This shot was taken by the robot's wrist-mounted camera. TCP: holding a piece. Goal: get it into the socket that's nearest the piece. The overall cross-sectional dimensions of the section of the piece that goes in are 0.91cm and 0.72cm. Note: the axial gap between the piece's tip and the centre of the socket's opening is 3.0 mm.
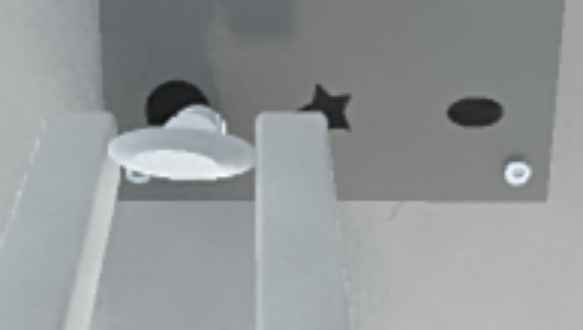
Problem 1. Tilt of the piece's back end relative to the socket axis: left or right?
left
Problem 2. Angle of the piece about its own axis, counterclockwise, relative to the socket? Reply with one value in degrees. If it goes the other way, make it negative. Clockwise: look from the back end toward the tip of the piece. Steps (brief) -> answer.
Across its tip, its midline runs from (171, 132) to (225, 136)
Matched to the socket, that would run from (171, 134) to (225, 134)
So it's rolled about 4° clockwise
Answer: -4
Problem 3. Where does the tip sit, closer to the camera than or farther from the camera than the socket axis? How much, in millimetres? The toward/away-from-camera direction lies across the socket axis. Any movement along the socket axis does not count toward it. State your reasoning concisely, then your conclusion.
Tip at (198, 134), socket at (177, 111)
Gap along the axis ≈ 3.0 mm
Pushed straight in, it lands at (199, 129)
Its miss has a component of 11.1 px farther from the camera
Scale that way ≈ 5.9 px/mm
Offset = 11.1 / 5.9 = 1.9 mm
Answer: farther, 1.9 mm
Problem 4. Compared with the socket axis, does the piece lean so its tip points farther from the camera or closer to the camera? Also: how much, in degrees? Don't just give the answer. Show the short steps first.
Tip at (198, 134)
30 mm back along its center line: (178, 159)
If it were straight, that would be at (183, 199)
The difference has a component of 36.4 px closer to the camera
At about 7.19 px/mm, that's 36.4 / 7.19 = 5.1 mm
Its back end leans asin(5.1 / 30) = 10° that way, so its tip points farther from the camera
Answer: farther, 10°
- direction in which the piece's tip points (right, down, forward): [0.03, -0.11, 0.99]
